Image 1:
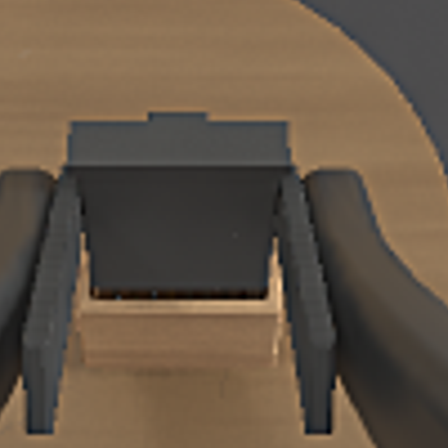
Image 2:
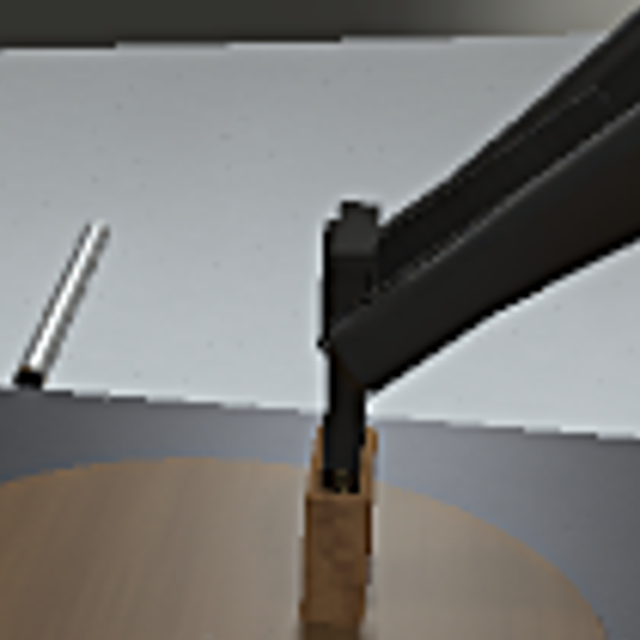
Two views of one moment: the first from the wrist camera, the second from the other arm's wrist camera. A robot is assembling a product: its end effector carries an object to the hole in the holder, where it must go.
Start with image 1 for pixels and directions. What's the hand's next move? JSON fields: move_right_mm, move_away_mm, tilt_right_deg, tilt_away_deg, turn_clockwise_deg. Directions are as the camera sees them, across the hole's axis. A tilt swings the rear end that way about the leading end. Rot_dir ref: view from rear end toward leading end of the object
{"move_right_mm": 0.0, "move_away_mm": 0.1, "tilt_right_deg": 0, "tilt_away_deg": 0, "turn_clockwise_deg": 0}
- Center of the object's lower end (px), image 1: [179, 271]
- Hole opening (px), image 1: [179, 281]
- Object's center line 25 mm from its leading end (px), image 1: [178, 157]
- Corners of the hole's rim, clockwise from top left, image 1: [91, 261], [267, 261], [269, 300], [90, 300]
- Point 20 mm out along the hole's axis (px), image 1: [179, 195]
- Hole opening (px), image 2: [343, 459]
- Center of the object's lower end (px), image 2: [344, 440]
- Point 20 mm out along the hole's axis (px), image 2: [351, 307]
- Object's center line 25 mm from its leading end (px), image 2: [355, 247]
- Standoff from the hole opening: 2.6 mm
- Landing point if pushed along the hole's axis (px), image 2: [343, 459]
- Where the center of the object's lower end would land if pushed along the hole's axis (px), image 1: [179, 282]
